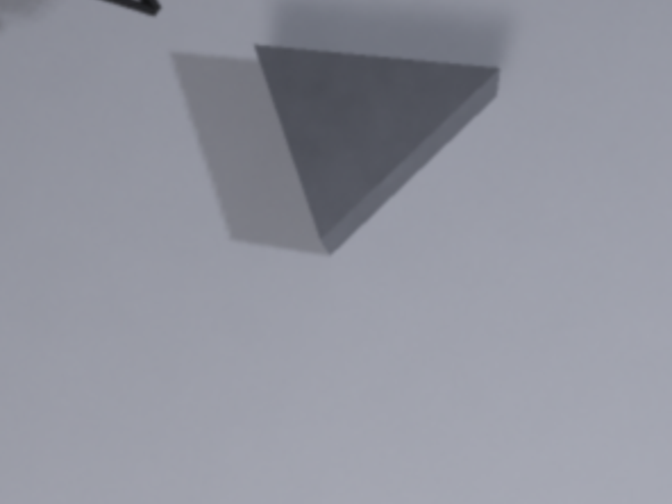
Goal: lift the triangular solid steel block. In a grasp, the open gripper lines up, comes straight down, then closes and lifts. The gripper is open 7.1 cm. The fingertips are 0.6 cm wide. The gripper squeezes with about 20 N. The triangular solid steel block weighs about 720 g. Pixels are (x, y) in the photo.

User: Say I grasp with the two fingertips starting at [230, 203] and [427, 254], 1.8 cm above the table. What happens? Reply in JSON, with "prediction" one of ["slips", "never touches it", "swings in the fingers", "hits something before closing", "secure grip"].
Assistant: {"prediction": "slips"}
